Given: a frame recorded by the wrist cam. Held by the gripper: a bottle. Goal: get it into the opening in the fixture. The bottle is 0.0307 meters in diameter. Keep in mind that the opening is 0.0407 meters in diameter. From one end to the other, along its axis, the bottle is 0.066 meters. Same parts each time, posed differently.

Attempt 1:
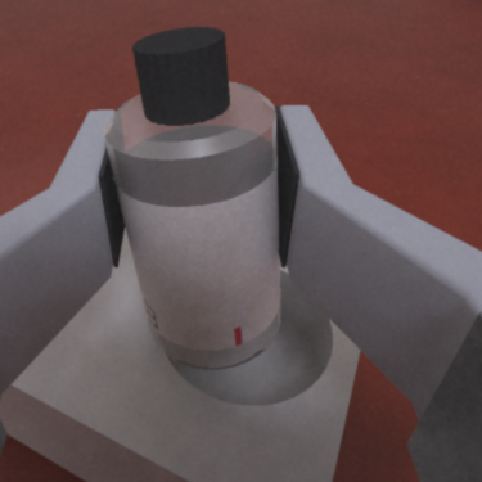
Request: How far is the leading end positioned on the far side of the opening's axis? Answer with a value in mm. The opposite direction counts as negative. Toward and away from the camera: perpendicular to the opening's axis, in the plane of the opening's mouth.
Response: -1.4
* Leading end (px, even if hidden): (214, 319)

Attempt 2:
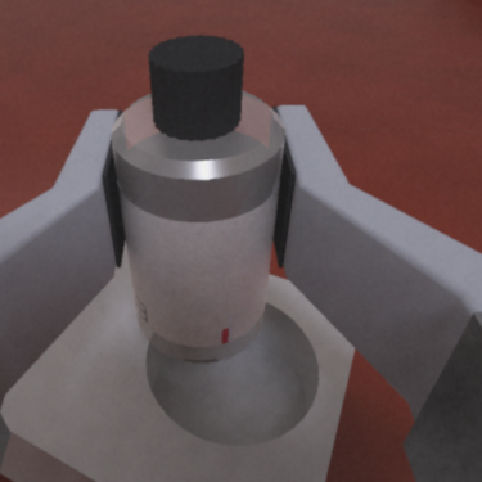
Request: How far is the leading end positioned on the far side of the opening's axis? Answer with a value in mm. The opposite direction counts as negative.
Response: +7.7
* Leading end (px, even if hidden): (199, 310)

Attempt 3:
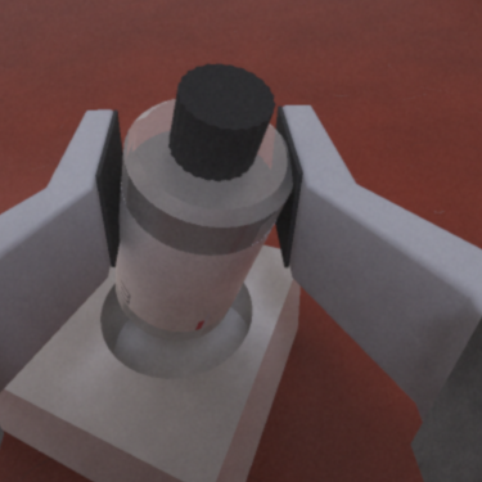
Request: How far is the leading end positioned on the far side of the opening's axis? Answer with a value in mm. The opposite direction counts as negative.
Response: +2.3
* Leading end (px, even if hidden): (173, 286)

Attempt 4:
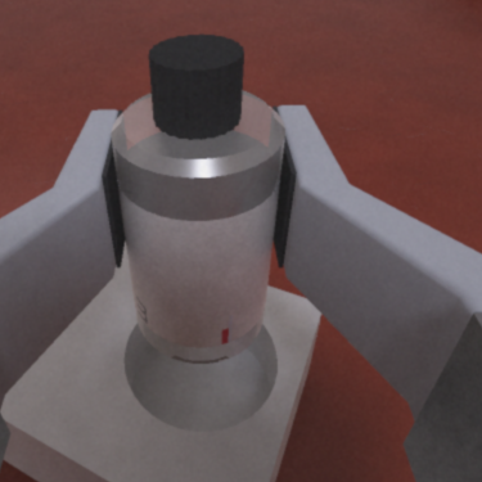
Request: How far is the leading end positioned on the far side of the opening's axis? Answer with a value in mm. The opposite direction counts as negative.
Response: 0.0
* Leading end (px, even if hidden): (199, 311)

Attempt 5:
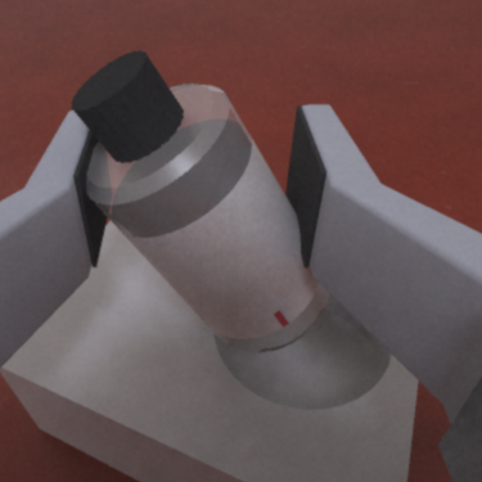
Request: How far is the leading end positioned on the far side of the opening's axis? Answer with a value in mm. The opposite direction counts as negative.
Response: +3.4
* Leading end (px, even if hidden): (268, 296)

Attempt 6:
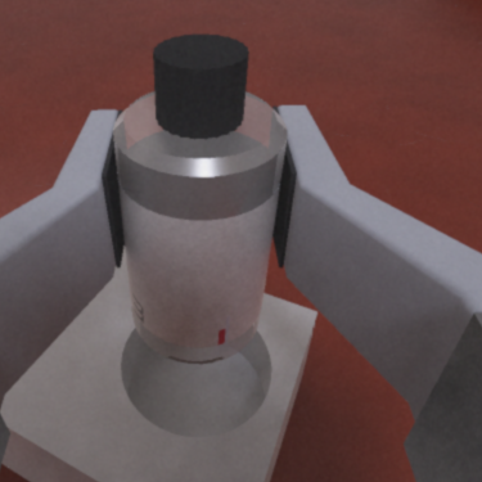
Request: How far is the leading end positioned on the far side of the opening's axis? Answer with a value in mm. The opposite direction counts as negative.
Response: -0.4
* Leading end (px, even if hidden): (195, 311)
